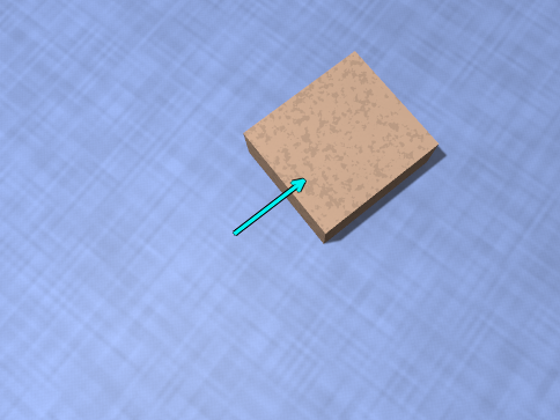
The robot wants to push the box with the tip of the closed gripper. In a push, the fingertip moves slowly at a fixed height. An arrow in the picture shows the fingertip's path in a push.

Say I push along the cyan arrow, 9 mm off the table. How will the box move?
It slides along with almost no turn.

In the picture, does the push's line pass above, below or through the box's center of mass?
Through it

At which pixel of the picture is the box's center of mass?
(339, 148)

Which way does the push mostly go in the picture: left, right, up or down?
right
